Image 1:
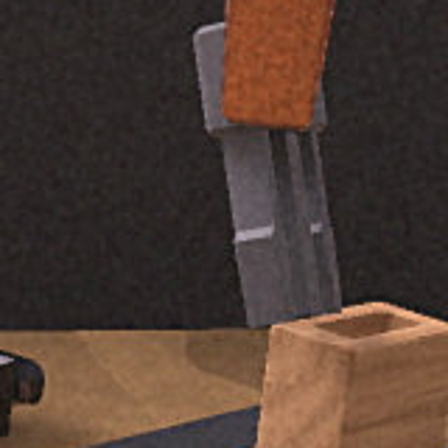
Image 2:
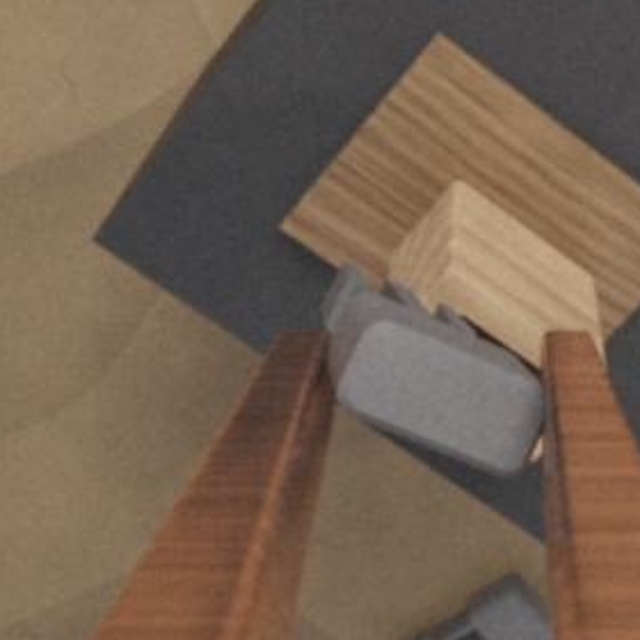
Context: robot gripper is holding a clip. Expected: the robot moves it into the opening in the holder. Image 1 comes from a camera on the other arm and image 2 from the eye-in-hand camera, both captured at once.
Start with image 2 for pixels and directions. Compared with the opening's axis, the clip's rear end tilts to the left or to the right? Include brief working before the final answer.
Leading end at (386, 307)
30 mm back along its center line: (424, 365)
If it were straight, that would be at (365, 435)
The difference has a component of 52.9 px to the right
At about 8.77 px/mm, that's 52.9 / 8.77 = 6.0 mm
Its rear end leans asin(6.0 / 30) = 12° that way, so its leading end points to the left
=> right
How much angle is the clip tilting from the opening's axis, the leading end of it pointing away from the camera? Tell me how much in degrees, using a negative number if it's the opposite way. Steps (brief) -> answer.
Leading end at (386, 307)
30 mm back along its center line: (424, 365)
If it were straight, that would be at (365, 435)
The difference has a component of 65.2 px nearer to the camera
At about 7.57 px/mm, that's 65.2 / 7.57 = 8.6 mm
Its rear end leans asin(8.6 / 30) = 17° that way, so its leading end points further from the camera
=> 17
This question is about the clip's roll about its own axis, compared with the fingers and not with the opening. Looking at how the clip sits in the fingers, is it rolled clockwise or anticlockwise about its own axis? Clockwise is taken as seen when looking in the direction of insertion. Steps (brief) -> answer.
Across its leading end, its midline runs from (374, 332) to (398, 282)
Square in the fingers, that would run from (386, 334) to (386, 280)
So it's rolled about 26° clockwise
=> clockwise
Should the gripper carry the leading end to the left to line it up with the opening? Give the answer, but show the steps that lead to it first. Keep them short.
Leading end at (386, 307), opening at (492, 369)
Gap along the axis ≈ 3.1 mm
Pushed straight in, it lands at (388, 296)
Its miss has a component of 109.4 px to the left
Scale that way ≈ 7.17 px/mm
Offset = 109.4 / 7.17 = 15.3 mm
=> no
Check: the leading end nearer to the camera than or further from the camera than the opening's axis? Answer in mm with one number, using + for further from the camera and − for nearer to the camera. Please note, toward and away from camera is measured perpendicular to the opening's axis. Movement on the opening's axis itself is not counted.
-10.3
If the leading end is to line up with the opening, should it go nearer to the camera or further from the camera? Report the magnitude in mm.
further, 10.3 mm
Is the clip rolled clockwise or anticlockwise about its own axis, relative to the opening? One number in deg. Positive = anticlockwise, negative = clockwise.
11
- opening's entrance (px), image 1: (368, 324)
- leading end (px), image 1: (297, 320)
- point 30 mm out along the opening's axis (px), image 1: (393, 143)
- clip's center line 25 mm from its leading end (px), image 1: (273, 158)
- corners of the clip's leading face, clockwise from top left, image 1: (248, 328), (303, 317), (343, 312), (290, 322)
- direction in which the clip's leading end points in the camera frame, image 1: [0.14, 0.99, 0.00]
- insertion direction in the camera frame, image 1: [-0.13, 0.97, 0.23]
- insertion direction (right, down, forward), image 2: [0.00, -0.33, 0.94]
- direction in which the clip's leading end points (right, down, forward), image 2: [-0.23, -0.06, 0.97]
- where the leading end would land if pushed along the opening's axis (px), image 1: (294, 339)
